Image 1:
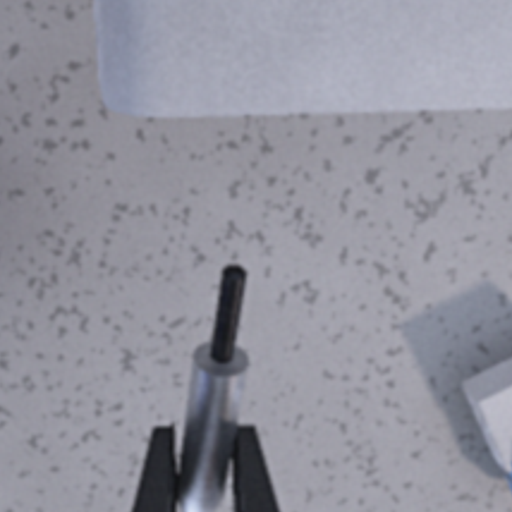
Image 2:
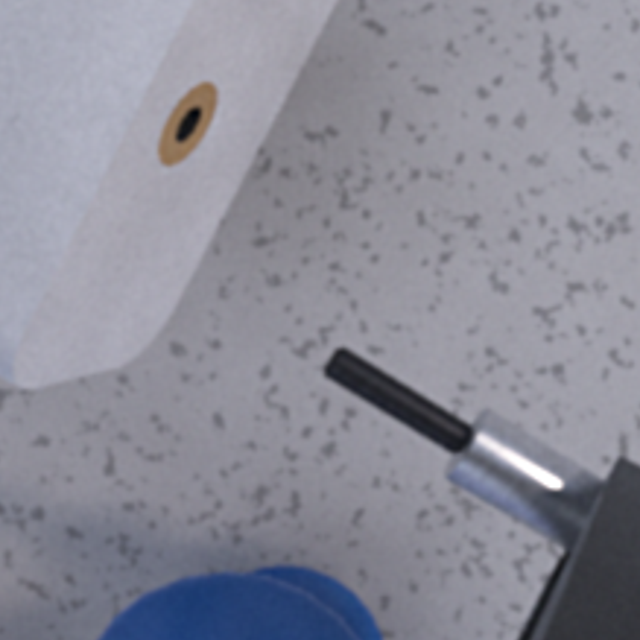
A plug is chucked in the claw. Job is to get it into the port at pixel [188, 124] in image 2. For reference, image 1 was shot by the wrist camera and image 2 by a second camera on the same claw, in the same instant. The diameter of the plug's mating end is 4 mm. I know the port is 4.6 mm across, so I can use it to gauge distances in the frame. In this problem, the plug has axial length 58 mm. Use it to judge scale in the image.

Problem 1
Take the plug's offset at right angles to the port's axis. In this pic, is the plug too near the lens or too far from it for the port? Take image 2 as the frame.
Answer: Too far
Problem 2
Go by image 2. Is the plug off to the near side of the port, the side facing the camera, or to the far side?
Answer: far
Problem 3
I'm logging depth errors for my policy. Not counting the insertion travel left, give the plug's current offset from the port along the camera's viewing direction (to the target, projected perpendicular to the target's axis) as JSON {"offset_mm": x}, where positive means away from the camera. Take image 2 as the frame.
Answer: {"offset_mm": 2}
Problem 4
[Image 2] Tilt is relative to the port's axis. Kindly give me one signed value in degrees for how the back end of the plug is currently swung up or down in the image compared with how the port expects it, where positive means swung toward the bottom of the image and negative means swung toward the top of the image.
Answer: +2°
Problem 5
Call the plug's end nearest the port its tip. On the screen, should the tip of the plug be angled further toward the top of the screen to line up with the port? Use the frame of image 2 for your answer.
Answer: No
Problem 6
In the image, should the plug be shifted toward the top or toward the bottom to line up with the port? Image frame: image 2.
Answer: Toward the top
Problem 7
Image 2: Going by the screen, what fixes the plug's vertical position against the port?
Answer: Bring it higher
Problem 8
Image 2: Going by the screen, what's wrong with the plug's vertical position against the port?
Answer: It's low
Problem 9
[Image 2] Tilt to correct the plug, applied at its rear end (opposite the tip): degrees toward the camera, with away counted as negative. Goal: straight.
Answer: 12°
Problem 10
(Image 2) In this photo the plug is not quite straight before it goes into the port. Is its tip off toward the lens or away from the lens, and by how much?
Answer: Toward the lens, 12°
